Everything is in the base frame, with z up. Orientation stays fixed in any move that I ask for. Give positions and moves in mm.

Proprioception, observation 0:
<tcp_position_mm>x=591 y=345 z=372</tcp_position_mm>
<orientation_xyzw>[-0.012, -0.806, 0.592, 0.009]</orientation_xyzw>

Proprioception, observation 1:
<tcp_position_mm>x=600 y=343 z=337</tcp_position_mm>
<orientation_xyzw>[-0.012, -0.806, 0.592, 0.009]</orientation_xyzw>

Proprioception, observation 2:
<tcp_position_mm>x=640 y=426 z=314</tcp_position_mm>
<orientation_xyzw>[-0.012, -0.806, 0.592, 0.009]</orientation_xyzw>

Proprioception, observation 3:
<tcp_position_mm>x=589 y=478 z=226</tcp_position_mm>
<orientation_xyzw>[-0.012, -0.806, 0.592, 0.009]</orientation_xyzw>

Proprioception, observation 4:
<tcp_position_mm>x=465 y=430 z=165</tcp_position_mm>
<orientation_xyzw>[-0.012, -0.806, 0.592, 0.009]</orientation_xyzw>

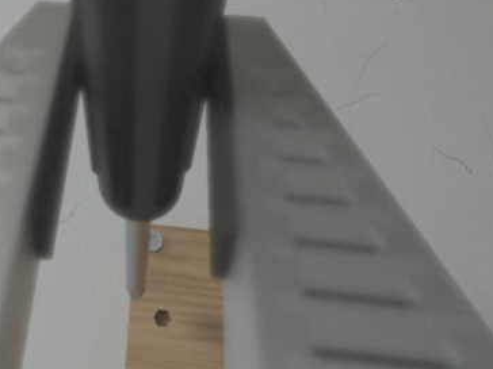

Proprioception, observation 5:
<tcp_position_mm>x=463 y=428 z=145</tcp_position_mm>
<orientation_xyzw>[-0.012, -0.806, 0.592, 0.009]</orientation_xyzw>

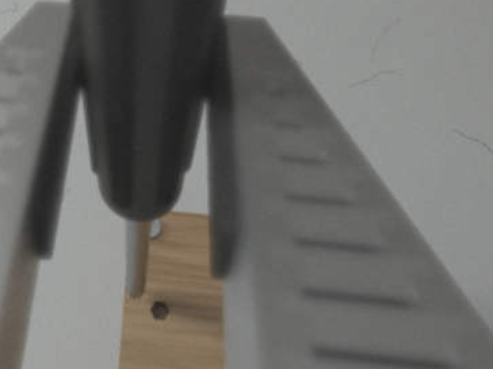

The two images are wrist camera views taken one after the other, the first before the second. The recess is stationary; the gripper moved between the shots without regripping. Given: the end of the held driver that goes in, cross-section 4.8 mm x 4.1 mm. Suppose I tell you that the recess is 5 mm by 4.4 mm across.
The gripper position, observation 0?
x=591 y=345 z=372
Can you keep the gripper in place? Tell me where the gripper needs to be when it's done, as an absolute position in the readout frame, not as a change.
x=463 y=428 z=145
